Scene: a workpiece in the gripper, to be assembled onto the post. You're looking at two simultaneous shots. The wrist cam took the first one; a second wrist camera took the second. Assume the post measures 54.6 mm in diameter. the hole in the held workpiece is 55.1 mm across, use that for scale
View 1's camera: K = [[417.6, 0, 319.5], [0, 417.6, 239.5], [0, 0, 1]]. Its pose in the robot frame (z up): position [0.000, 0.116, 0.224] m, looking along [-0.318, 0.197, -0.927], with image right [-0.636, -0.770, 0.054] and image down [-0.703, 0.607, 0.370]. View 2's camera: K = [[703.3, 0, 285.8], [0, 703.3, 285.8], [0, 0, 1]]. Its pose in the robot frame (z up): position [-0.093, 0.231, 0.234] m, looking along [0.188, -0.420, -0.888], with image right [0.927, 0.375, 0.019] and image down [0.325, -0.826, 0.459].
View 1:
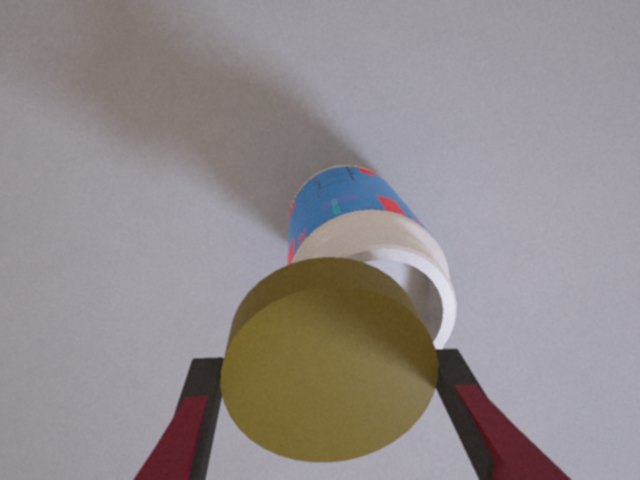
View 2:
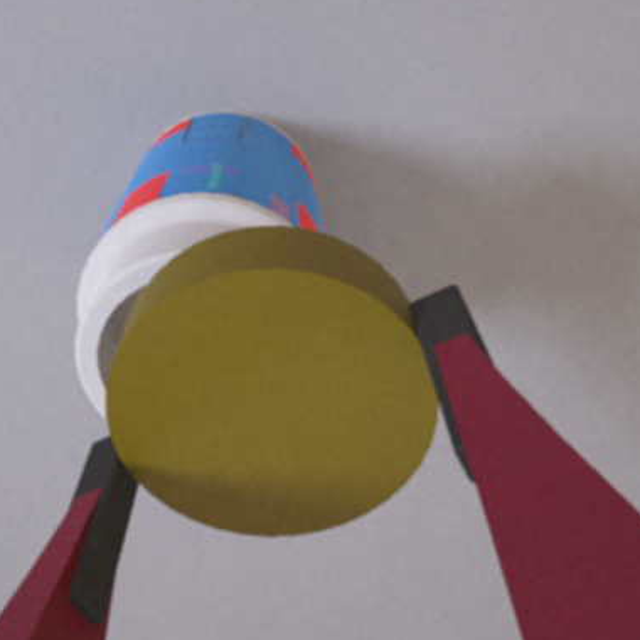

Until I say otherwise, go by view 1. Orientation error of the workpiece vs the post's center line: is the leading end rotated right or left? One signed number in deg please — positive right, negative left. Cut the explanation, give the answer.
-1
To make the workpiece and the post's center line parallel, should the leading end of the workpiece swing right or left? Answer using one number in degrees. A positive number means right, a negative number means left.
1
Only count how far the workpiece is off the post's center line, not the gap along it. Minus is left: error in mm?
-18 mm
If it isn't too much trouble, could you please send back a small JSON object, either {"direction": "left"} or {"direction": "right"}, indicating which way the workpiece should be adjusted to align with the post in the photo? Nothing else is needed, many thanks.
{"direction": "right"}
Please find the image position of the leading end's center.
(325, 343)
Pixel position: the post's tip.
(378, 319)
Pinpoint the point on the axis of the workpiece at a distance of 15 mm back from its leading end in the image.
(330, 375)
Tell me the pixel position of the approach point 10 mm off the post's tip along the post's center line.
(384, 336)
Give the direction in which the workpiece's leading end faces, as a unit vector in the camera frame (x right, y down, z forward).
[-0.07, -0.37, 0.93]
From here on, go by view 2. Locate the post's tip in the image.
(199, 365)
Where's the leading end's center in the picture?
(273, 361)
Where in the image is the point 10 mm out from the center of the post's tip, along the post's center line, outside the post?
(194, 392)
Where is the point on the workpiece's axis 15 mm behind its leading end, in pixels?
(272, 407)
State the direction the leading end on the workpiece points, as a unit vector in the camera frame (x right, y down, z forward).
[0.00, -0.47, 0.88]
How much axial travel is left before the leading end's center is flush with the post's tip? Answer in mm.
12 mm
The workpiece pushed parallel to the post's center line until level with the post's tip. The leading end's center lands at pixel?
(273, 329)
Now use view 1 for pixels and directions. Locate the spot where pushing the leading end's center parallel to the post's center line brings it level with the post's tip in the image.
(323, 321)
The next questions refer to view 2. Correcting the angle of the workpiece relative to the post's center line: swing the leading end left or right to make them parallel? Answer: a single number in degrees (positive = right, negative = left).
-1
